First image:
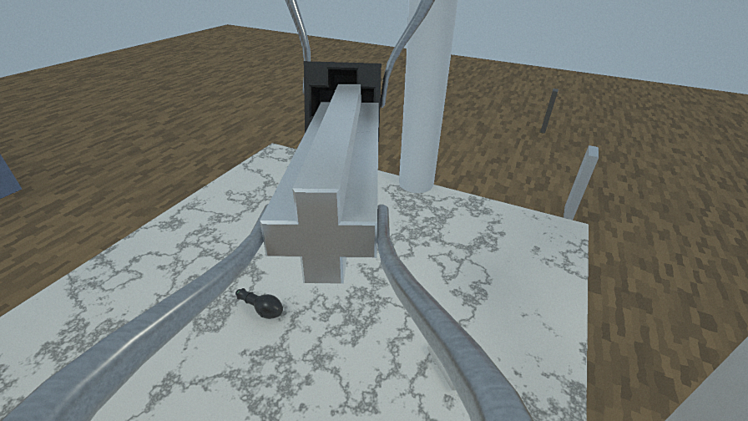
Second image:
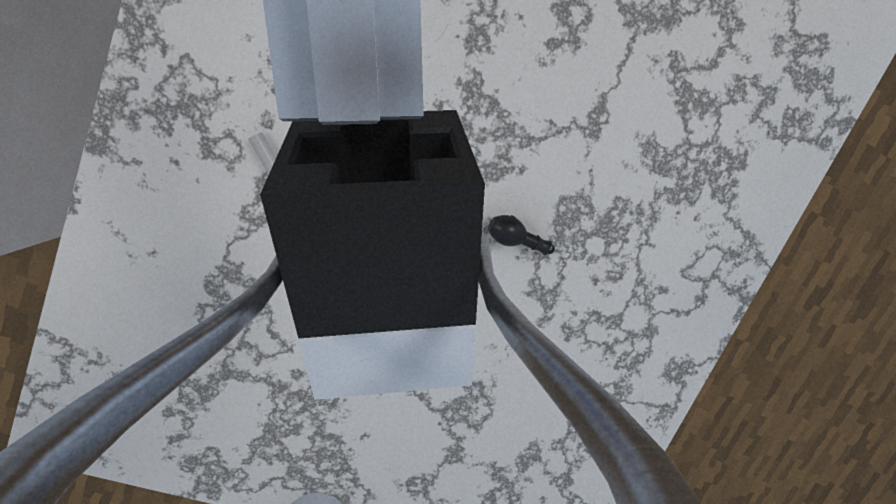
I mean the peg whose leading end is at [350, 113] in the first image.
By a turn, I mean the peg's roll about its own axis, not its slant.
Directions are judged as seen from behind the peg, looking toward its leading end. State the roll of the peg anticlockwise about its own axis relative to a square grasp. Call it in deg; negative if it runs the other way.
0
